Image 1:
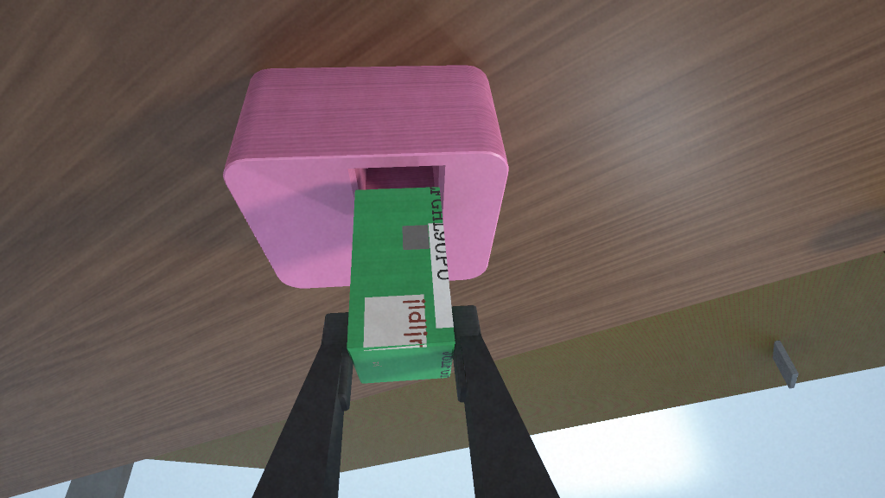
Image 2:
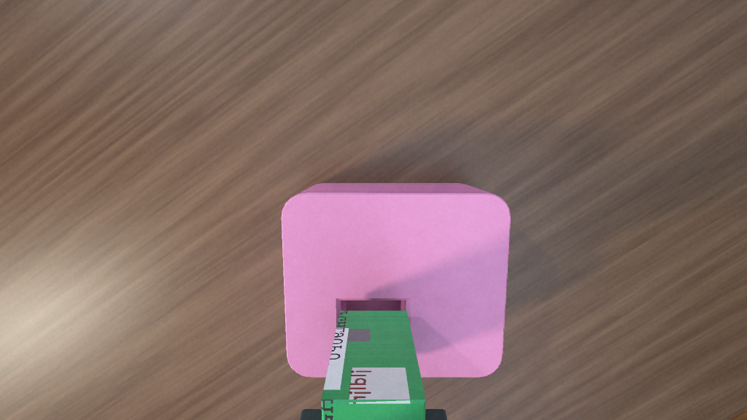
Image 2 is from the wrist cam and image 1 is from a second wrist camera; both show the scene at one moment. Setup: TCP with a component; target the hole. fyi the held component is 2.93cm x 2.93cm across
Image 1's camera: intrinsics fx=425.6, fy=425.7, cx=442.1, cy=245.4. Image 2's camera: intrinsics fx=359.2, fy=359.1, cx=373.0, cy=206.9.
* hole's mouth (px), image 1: (399, 199)
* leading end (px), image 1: (399, 213)
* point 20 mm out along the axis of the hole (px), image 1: (400, 241)
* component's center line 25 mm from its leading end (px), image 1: (401, 270)
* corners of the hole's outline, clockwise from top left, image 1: (354, 172), (439, 169), (437, 221), (364, 224)
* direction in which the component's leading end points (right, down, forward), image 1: [-0.08, -0.82, 0.57]
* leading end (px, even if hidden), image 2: (373, 340)
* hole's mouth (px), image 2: (373, 333)
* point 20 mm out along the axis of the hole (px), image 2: (373, 357)
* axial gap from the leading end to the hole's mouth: 7.2 mm
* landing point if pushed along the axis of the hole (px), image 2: (373, 332)
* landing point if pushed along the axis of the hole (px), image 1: (399, 199)
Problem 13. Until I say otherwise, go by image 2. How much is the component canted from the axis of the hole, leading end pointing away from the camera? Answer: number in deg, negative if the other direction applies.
-0.1
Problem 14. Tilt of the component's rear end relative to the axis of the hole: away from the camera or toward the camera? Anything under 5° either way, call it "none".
none
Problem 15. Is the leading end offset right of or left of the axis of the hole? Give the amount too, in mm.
0.1 mm right
